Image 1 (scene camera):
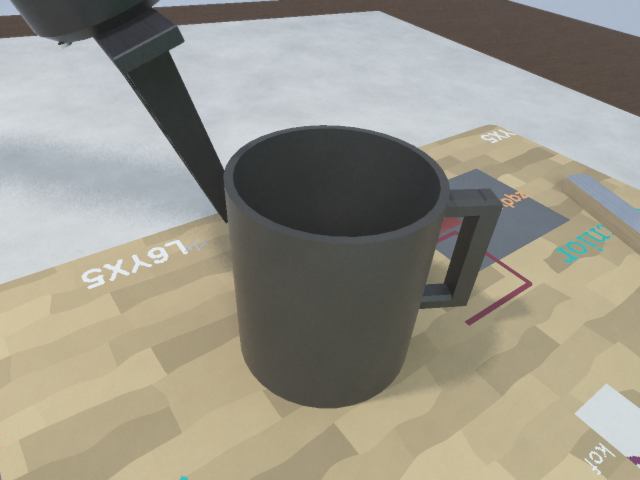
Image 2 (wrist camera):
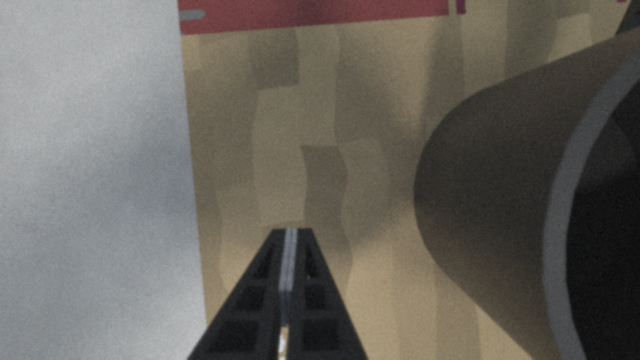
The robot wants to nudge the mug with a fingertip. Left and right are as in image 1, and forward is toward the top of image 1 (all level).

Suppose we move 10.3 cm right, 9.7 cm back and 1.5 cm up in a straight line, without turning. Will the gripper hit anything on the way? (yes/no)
yes
